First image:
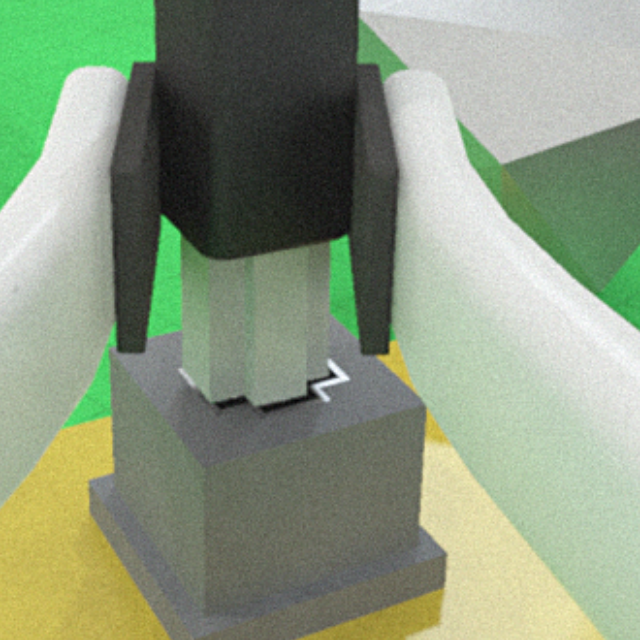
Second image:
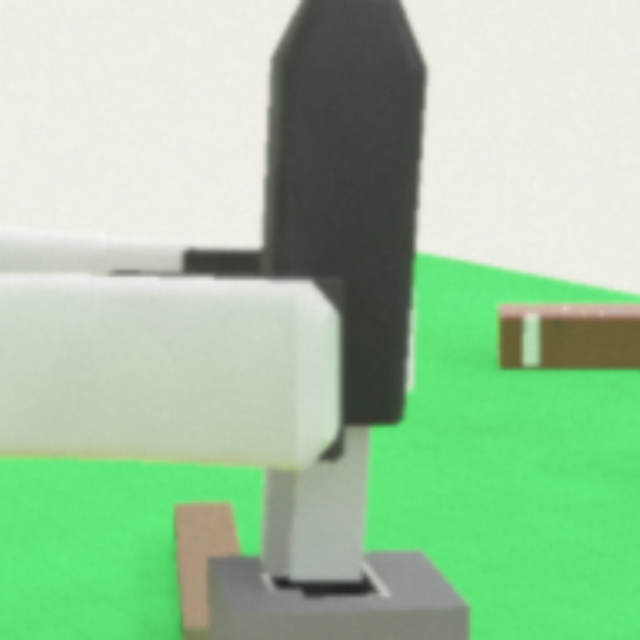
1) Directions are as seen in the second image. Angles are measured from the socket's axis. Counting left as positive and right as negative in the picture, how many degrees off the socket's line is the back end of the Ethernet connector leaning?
-3°

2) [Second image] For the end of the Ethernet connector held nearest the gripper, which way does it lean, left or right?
right

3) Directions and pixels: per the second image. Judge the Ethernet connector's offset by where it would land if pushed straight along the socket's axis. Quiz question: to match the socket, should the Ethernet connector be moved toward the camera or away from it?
Toward it

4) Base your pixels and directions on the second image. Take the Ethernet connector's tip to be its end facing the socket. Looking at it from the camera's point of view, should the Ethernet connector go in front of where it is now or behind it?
front

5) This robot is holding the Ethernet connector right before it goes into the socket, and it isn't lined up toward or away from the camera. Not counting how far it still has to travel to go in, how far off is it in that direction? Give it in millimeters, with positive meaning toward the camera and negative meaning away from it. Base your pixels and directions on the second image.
-1.2 mm

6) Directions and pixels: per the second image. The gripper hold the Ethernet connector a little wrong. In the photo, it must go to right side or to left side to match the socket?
Right side

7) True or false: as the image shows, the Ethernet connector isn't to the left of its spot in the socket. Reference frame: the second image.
False
